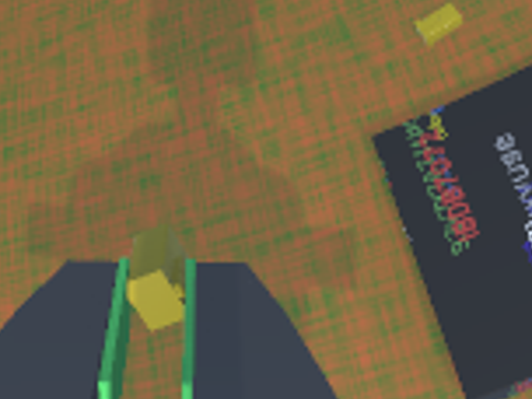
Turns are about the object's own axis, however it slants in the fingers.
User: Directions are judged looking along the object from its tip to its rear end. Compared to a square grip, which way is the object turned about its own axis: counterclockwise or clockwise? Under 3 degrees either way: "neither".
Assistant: Clockwise
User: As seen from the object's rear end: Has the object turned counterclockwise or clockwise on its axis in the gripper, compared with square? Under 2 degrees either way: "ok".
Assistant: Counterclockwise
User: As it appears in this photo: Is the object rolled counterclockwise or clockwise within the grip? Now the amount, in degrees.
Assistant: Counterclockwise, 27 degrees
